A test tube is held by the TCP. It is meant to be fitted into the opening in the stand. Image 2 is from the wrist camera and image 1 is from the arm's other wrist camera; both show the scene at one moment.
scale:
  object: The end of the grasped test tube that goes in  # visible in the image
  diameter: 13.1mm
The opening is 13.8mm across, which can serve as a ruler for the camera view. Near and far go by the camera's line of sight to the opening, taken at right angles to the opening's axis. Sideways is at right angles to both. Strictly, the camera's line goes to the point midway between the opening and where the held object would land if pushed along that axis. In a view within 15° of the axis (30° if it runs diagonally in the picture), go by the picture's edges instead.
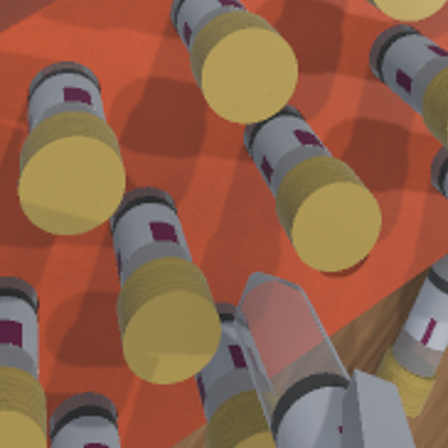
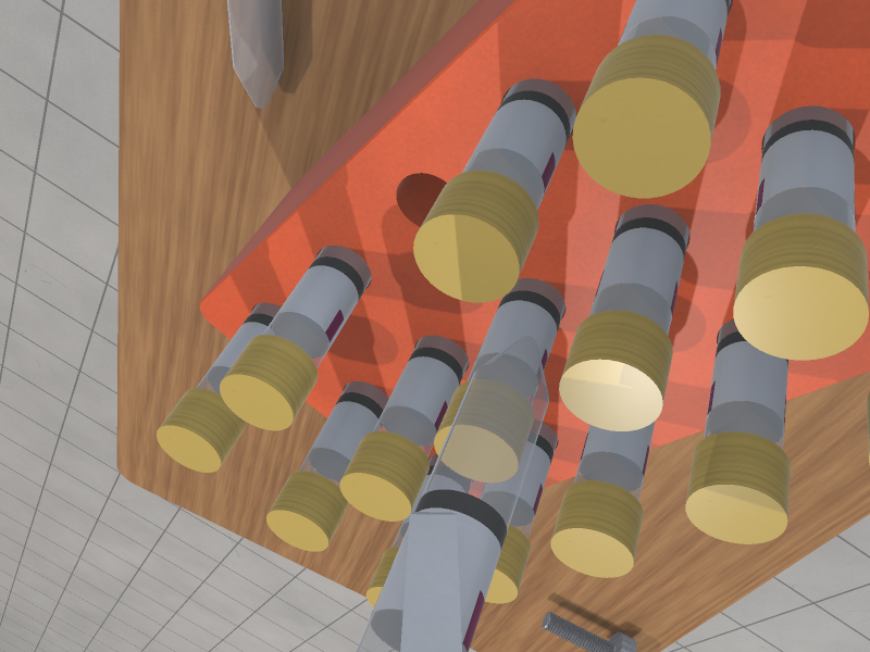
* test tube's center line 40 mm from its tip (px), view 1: (322, 431)
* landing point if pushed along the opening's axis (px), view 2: (565, 242)
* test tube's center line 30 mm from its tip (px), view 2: (476, 480)
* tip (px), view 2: (528, 342)
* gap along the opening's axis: 28.9 mm
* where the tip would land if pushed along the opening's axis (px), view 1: (225, 208)
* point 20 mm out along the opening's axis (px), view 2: (391, 263)
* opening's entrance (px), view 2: (428, 202)
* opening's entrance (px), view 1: (341, 248)
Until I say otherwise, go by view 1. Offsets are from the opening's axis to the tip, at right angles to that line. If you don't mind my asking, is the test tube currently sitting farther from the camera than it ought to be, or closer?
closer
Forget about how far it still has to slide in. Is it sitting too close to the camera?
Yes
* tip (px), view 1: (256, 280)
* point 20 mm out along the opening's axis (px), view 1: (373, 297)
